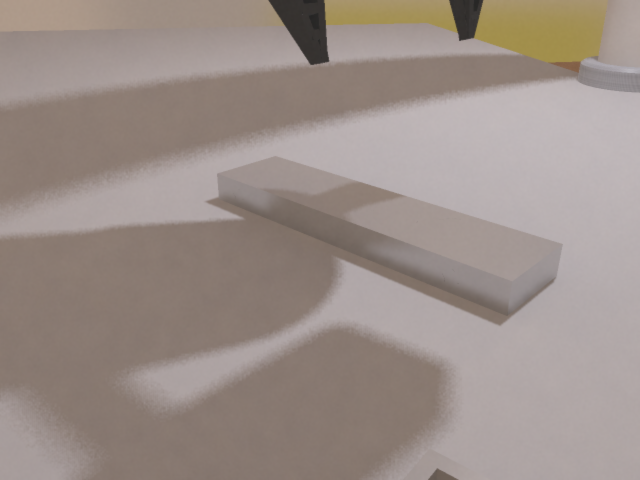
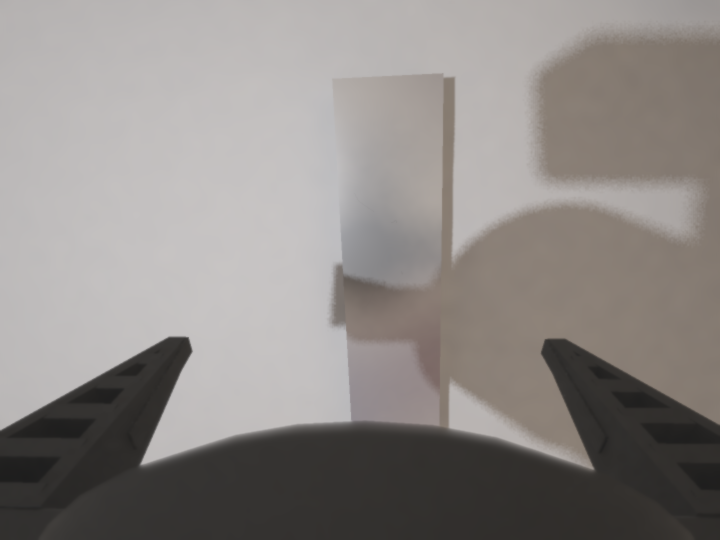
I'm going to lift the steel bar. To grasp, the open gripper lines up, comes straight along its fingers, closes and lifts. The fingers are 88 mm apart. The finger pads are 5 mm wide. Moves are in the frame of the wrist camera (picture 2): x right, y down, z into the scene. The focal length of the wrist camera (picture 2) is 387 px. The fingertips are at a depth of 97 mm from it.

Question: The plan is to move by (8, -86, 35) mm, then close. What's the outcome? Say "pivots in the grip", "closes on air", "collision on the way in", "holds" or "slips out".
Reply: closes on air

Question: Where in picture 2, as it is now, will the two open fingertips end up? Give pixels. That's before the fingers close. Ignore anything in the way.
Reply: (258, 71) and (517, 70)

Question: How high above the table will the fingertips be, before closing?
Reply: 25 mm

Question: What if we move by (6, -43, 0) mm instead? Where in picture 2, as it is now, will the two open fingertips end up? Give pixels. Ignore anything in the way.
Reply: (216, 173) and (568, 172)

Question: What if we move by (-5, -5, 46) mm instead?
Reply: (230, 305) and (469, 306)

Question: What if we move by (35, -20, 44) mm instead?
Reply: (339, 266) and (583, 266)

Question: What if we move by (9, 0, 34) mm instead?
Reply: (260, 324) and (520, 326)

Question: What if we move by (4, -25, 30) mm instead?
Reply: (243, 249) and (513, 249)

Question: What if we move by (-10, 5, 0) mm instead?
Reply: (149, 364) and (500, 366)

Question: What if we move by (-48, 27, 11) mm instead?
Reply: (36, 431) and (350, 434)

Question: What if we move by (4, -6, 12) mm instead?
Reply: (224, 316) and (537, 317)
